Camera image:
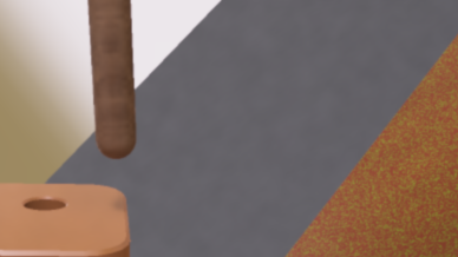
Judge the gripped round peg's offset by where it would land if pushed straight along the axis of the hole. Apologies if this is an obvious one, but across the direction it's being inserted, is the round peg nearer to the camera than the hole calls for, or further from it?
nearer
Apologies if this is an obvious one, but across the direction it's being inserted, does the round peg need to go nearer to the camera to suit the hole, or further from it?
further
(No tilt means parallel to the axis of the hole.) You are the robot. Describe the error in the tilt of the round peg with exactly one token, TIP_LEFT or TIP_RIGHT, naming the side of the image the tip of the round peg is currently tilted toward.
TIP_RIGHT
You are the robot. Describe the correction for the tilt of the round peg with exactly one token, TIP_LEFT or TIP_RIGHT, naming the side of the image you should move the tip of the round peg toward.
TIP_LEFT
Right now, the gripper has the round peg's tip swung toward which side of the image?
Right
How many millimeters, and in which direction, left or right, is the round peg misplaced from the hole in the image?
10.1 mm, right
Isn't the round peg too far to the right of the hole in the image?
Yes
